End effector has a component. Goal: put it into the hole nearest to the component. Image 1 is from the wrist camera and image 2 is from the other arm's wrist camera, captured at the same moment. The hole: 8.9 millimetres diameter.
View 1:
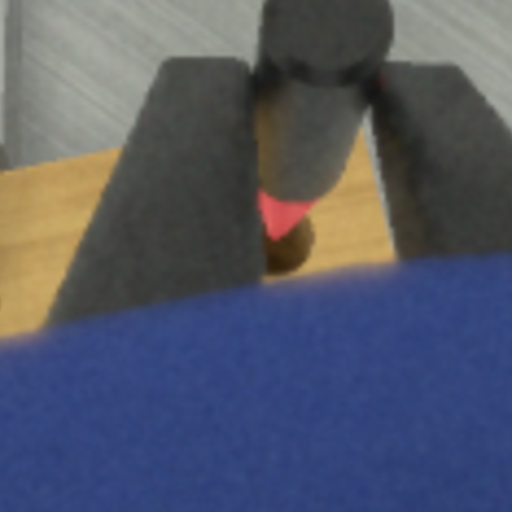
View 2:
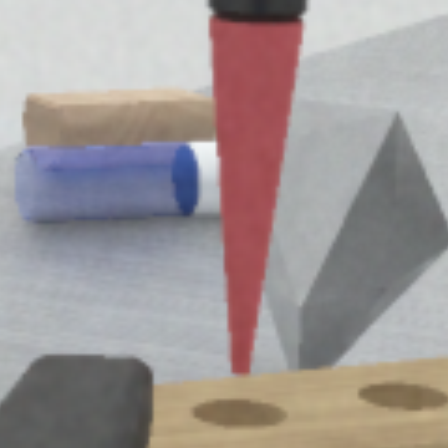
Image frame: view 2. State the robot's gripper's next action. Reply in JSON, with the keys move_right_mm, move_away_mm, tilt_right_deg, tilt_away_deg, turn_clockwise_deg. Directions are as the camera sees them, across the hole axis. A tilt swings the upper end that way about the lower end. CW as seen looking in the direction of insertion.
{"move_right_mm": 0.1, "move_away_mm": -0.1, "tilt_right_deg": 0, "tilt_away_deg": 0, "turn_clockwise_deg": 0}
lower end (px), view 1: (276, 231)
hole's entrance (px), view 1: (274, 237)
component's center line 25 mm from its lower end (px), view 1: (290, 176)
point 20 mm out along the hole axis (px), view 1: (283, 196)
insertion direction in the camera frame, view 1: [0.03, 0.29, 0.96]
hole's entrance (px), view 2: (239, 413)
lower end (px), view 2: (240, 372)
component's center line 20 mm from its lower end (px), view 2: (250, 156)
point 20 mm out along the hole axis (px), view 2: (249, 200)
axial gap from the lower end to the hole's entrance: 4 mm
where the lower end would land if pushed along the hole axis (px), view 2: (238, 413)
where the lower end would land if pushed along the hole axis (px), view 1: (274, 238)
